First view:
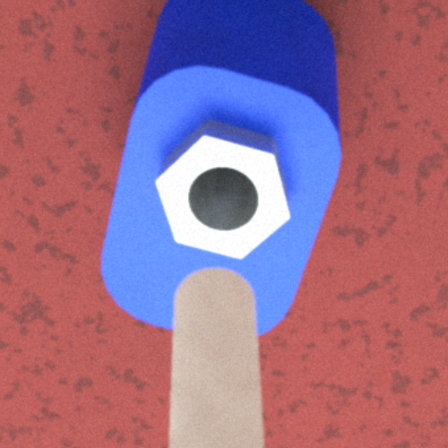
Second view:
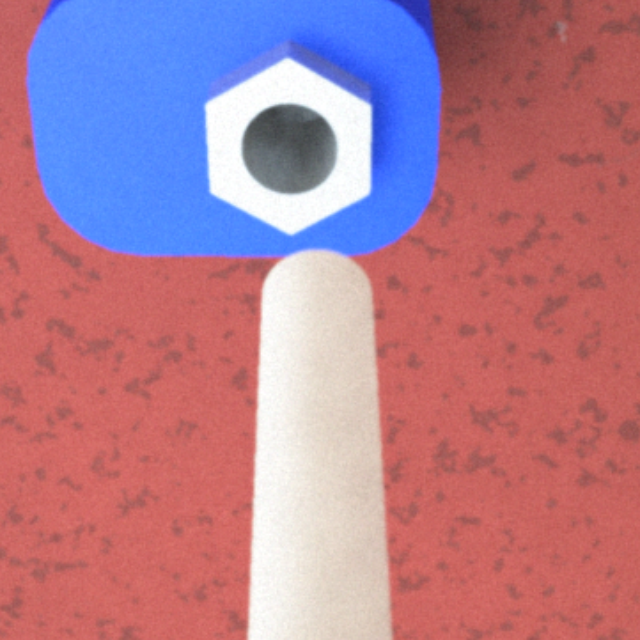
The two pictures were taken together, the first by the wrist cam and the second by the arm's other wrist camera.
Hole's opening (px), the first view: [223, 199]
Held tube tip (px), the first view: [214, 302]
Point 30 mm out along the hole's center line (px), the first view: [210, 314]
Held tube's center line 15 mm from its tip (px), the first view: [215, 375]
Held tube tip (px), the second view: [317, 297]
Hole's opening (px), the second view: [289, 149]
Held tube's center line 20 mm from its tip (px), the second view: [318, 432]
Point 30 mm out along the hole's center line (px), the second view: [280, 285]
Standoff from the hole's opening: 32 mm
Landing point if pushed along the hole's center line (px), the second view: [321, 148]
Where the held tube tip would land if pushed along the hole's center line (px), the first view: [228, 178]

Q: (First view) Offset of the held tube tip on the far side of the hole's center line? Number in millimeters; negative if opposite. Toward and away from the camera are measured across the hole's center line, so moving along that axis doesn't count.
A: -3

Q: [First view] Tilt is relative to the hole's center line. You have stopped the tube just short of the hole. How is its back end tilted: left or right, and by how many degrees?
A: Right, 4°

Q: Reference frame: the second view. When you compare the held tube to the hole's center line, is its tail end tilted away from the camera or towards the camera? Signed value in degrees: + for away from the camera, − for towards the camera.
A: 4

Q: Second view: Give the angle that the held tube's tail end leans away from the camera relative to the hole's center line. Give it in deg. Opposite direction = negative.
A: 4
